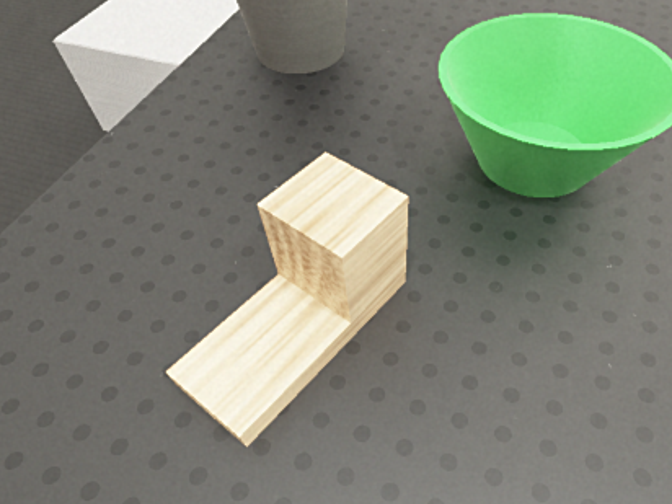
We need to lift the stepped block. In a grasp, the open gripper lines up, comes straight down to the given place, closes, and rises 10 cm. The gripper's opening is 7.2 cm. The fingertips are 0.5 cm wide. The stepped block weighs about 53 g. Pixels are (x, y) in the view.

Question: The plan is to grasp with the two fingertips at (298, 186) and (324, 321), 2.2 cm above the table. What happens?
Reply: A finger catches its edge, and pushes it aside.
